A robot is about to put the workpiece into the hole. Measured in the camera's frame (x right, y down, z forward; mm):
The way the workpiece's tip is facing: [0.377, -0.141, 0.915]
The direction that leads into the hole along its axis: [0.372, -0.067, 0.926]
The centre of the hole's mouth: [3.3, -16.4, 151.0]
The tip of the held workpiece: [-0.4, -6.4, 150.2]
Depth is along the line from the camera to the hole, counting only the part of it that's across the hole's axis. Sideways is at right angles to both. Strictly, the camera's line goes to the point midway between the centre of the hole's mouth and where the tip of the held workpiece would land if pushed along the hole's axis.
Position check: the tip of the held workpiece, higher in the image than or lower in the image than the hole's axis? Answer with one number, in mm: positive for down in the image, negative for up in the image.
10
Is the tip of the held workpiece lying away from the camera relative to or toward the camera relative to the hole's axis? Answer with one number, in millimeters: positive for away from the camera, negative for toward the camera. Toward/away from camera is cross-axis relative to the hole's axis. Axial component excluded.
3
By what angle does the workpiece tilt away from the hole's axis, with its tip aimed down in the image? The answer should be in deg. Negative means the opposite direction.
-4
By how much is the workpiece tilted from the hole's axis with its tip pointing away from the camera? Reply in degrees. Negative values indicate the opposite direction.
0
